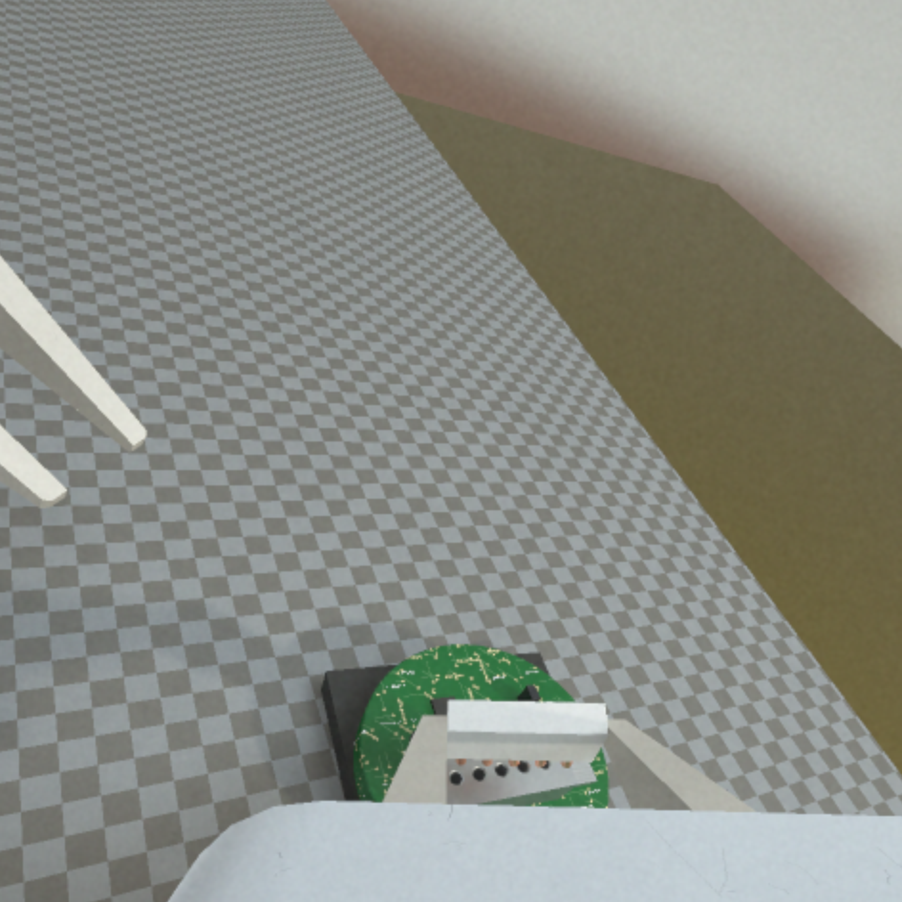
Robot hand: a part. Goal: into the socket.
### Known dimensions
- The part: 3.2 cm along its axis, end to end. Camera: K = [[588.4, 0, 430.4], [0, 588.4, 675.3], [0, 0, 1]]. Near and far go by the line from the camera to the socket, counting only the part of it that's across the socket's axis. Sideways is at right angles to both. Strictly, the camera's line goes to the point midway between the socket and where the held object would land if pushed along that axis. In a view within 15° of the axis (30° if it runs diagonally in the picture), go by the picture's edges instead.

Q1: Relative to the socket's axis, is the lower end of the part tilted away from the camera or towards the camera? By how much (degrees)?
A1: away, 15 deg

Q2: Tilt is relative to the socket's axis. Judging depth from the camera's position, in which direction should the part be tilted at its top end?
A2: Away from the camera's position

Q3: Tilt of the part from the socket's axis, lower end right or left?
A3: right

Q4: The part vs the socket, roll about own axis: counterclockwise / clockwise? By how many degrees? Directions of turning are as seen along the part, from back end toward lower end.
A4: clockwise, 18 deg

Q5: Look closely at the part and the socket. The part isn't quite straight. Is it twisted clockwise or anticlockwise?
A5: clockwise

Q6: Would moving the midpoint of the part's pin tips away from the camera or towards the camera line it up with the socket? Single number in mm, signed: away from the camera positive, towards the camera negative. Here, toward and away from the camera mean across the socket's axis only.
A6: 0.5

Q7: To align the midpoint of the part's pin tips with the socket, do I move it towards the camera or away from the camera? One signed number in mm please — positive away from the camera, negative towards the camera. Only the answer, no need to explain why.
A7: 0.5

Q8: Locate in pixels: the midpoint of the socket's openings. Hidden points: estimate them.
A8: [501, 769]

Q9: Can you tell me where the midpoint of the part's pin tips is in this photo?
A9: [513, 762]

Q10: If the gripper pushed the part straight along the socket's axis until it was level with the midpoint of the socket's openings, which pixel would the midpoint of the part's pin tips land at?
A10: [502, 772]
